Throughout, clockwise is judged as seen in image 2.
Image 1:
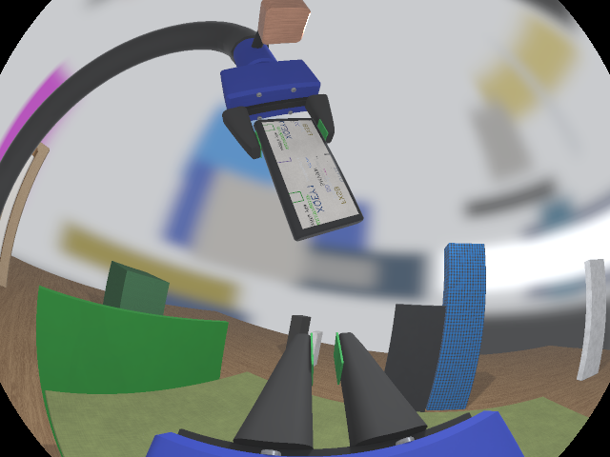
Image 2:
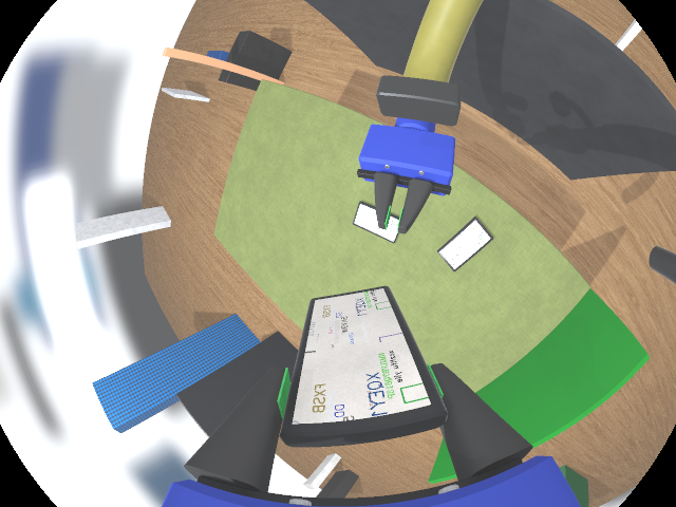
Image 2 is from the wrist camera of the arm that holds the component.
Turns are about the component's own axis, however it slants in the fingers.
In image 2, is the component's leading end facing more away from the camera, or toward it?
away
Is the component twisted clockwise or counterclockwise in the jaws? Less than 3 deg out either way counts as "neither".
counterclockwise
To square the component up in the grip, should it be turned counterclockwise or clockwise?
clockwise
